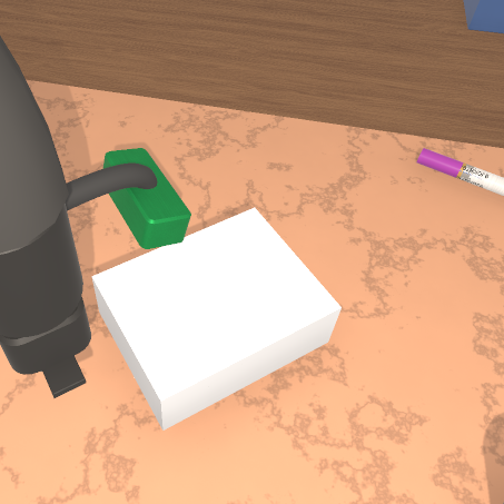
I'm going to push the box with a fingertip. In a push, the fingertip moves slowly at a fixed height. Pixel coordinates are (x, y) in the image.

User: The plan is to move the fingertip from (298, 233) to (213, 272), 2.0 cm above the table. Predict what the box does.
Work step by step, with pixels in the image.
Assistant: In the image, it goes mostly left.
The center of mass is at (212, 310).
The push's line passes above the center of mass.
Pushing left, above the center of mass, turns it counterclockwise.
Answer: It slides, and turns counterclockwise by about 15° (seen from above).
